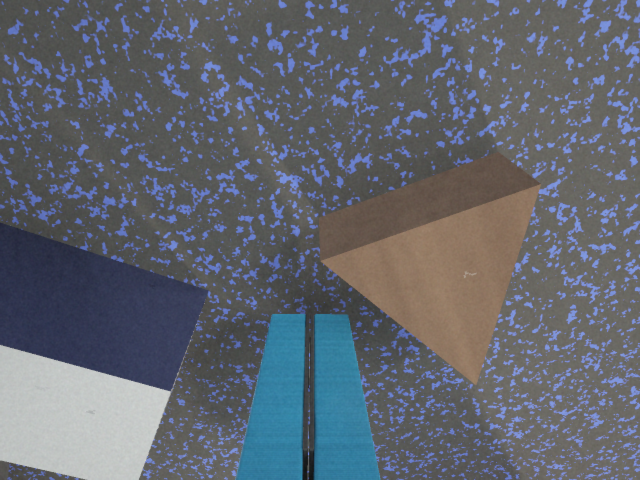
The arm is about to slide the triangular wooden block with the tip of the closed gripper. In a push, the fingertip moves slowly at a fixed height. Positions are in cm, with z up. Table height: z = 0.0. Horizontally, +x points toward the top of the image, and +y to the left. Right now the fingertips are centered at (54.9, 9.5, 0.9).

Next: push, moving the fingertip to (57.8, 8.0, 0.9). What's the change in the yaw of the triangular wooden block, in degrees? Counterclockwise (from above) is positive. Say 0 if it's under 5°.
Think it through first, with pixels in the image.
The push goes from (309, 349) to (389, 230).
In the image, it goes mostly up.
The center of mass is at (432, 260).
The push's line passes left of the center of mass.
Pushing up, left of the center of mass, turns it clockwise.
Answer: -48

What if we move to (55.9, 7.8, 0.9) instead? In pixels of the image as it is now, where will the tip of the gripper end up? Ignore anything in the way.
(391, 313)
